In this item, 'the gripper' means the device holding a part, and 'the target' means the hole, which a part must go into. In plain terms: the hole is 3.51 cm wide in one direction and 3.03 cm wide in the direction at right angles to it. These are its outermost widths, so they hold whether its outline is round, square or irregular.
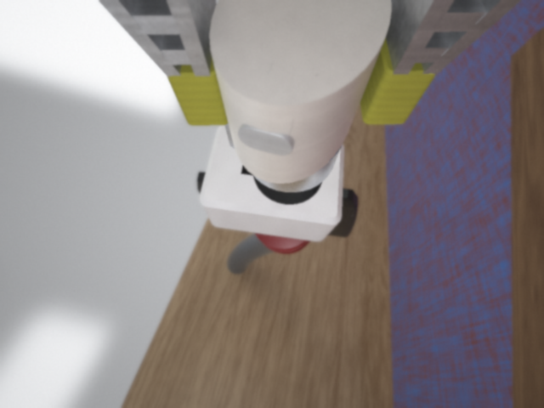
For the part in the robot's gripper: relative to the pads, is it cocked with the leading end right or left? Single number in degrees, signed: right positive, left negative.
0
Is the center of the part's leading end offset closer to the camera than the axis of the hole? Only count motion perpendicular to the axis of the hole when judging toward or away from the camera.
Yes
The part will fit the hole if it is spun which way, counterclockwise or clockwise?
counterclockwise
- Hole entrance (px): [288, 172]
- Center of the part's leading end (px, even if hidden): [290, 153]
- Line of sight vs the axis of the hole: 29°
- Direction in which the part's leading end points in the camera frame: [0.01, 0.38, 0.92]
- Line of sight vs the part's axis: 33°
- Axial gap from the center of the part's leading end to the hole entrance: 26 mm
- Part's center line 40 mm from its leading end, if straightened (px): [312, 43]
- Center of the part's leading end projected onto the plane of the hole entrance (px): [283, 186]
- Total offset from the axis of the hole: 7 mm
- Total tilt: 3°
